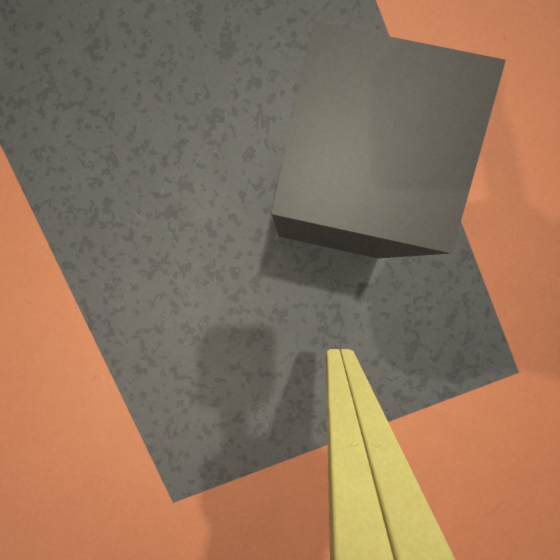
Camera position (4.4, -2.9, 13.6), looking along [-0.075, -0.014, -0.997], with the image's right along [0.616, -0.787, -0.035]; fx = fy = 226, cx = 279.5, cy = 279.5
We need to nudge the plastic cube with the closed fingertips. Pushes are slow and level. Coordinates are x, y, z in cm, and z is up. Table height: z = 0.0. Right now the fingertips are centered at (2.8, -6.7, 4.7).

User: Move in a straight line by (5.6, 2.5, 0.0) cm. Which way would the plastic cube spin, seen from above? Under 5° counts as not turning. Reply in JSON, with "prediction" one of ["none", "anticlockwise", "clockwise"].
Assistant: {"prediction": "anticlockwise"}

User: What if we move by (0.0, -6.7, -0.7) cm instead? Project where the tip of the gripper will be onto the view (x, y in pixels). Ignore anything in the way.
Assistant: (456, 442)

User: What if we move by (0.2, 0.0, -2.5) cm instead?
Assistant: (329, 331)
